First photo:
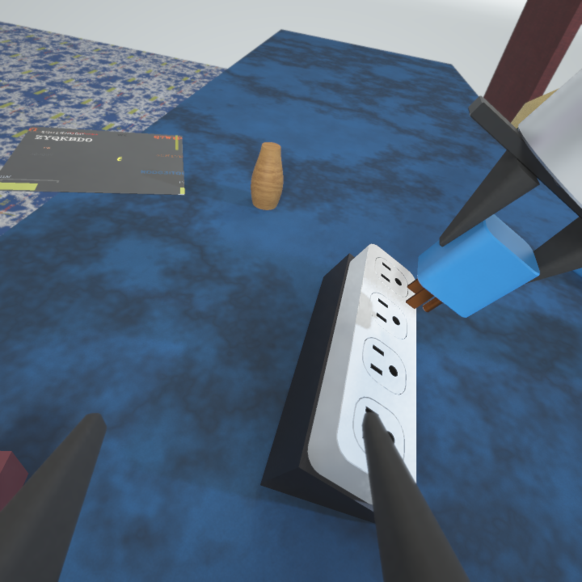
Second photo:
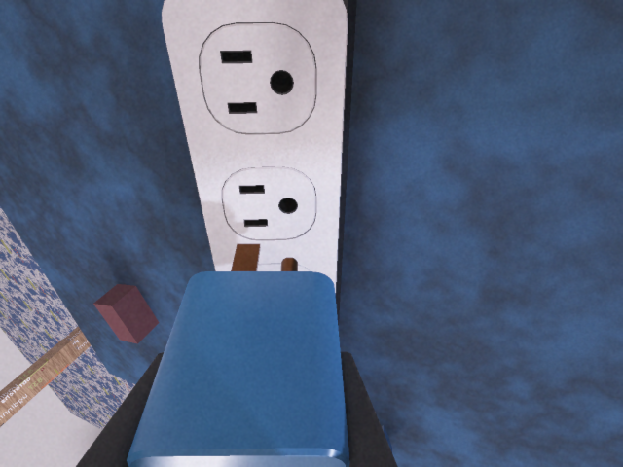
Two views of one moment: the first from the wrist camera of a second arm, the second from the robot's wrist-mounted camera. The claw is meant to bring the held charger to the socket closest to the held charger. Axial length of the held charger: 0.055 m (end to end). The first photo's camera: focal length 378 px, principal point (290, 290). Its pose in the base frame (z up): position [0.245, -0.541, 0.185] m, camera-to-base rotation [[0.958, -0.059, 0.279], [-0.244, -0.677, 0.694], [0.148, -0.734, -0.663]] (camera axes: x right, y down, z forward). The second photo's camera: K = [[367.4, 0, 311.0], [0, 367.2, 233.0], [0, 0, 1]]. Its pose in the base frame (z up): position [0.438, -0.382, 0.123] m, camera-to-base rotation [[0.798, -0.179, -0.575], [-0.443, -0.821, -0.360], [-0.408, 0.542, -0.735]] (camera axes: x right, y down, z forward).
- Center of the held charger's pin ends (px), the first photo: (417, 302)
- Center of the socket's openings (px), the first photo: (388, 315)
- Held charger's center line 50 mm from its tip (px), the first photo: (500, 246)
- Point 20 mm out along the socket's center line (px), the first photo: (415, 297)
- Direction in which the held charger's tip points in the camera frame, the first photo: [-0.53, 0.53, 0.66]
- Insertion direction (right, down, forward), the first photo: [-0.56, 0.54, 0.63]
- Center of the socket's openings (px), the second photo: (269, 206)
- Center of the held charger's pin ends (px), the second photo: (269, 262)
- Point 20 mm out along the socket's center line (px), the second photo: (266, 244)
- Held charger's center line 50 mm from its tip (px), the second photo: (247, 452)
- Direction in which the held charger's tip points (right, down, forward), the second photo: [-0.01, -0.61, 0.79]
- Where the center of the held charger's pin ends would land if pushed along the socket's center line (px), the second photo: (272, 220)
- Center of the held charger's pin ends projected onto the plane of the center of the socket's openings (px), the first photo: (388, 322)
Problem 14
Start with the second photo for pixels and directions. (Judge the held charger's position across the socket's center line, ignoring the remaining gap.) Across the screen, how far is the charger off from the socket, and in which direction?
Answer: 1.2 mm to the right
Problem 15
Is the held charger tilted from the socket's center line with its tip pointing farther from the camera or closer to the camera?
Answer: Closer
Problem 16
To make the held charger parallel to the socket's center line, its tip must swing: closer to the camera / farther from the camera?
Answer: Farther
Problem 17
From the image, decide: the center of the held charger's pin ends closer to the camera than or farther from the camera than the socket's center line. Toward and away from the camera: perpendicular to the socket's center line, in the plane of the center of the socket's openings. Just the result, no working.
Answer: Farther
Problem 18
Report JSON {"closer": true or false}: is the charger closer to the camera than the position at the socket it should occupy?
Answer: {"closer": false}
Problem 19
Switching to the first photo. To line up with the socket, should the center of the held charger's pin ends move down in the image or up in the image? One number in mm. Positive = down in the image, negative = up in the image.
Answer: -3.2
